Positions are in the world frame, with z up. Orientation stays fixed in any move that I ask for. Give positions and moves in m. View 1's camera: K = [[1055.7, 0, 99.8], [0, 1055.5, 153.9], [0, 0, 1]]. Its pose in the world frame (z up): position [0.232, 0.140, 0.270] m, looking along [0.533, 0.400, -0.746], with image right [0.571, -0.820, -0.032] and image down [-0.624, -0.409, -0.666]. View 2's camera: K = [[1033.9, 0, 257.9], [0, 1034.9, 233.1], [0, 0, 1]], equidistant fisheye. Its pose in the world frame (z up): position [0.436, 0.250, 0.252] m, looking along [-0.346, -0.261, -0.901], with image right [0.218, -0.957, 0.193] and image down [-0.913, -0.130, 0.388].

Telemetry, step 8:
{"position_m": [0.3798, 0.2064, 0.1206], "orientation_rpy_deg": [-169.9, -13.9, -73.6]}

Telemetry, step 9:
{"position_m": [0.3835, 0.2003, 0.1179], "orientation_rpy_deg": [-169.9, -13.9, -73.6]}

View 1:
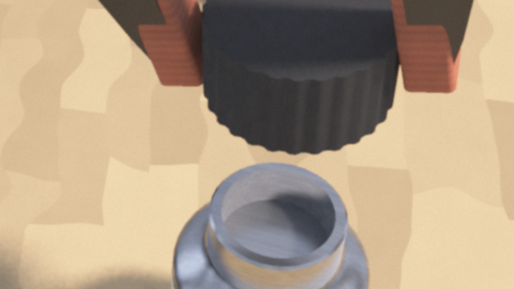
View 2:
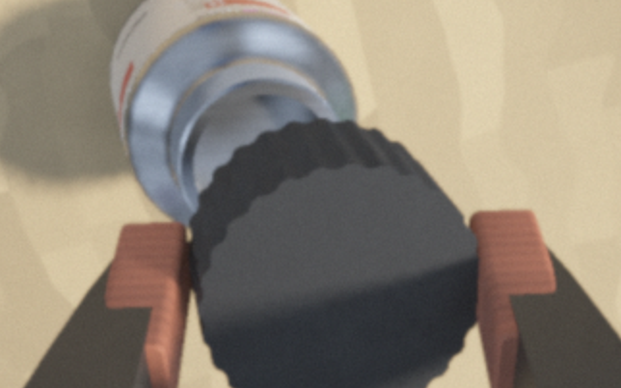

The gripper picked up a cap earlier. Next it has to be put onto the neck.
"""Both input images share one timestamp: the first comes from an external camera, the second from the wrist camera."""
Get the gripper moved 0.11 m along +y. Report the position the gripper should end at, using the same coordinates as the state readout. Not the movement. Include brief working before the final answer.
Now at [0.3835, 0.2003, 0.1179]
Move by [0.0000, 0.1100, 0.0000]
x: 0.3835 + 0.0000 = 0.3835
y: 0.2003 + 0.1100 = 0.3103
z: 0.1179 + 0.0000 = 0.1179
Final answer: [0.3835, 0.3103, 0.1179]
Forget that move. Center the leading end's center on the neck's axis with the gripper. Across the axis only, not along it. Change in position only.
[-0.0013, -0.0005, 0.0000]
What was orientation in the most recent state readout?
[-169.9, -13.9, -73.6]
